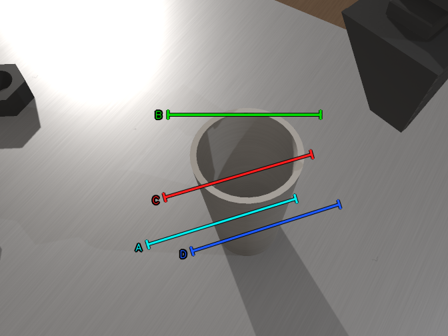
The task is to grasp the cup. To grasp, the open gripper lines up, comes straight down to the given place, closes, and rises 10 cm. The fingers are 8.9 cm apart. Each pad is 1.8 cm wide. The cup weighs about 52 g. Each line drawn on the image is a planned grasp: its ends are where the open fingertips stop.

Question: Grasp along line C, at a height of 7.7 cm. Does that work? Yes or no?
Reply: Yes
